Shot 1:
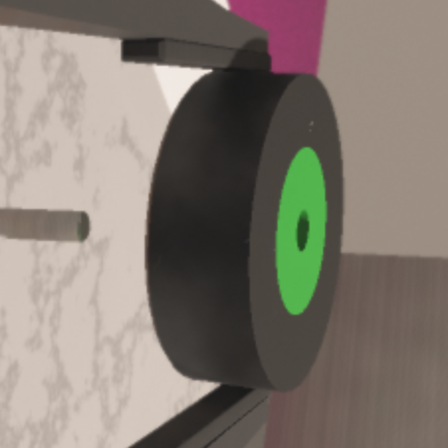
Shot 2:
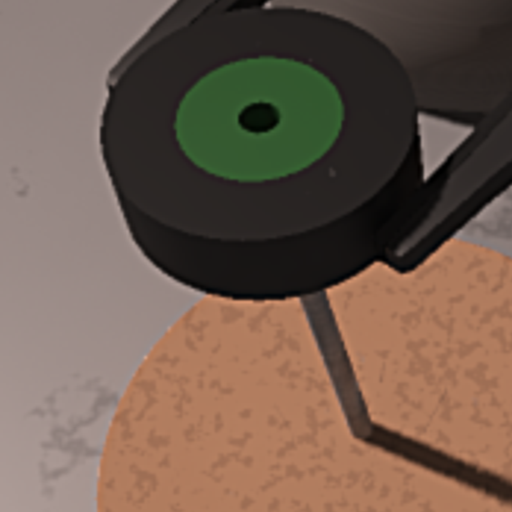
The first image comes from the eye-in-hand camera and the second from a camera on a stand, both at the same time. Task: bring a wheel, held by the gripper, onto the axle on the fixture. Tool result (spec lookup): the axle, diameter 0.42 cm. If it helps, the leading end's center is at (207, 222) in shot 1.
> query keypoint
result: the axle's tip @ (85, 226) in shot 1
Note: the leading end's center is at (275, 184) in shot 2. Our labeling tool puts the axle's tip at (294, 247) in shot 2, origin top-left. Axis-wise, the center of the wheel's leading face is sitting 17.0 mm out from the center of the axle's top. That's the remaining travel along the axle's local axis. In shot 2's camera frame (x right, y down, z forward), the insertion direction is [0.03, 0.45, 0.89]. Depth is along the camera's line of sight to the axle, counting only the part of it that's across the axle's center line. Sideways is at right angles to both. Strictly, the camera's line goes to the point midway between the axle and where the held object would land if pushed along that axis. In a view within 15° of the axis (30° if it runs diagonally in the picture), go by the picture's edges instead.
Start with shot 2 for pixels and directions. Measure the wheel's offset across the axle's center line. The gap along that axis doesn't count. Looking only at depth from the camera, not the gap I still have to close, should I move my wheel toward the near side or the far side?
Toward the far side.
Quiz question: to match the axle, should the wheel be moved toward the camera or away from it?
Away from it
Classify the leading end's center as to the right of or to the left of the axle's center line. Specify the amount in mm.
Right, 0.5 mm
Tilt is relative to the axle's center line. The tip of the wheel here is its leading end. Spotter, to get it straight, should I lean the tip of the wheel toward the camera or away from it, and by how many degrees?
Away from the camera, 5°
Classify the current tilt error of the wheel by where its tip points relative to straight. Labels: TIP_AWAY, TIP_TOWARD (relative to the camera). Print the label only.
TIP_TOWARD
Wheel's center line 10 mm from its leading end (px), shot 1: (280, 228)
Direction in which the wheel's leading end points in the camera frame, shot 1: [-0.94, -0.04, 0.35]
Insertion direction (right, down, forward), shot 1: [-0.97, -0.01, 0.24]
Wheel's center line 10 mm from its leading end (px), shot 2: (263, 133)
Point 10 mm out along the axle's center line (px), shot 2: (280, 208)
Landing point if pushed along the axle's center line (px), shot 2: (299, 252)
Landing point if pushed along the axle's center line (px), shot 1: (86, 217)
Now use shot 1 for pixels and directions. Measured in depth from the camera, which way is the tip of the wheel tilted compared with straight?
Away from the camera
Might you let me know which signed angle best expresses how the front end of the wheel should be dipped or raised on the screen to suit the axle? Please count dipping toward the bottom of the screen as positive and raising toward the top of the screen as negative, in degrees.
+2°
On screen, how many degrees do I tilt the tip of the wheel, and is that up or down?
2°, down
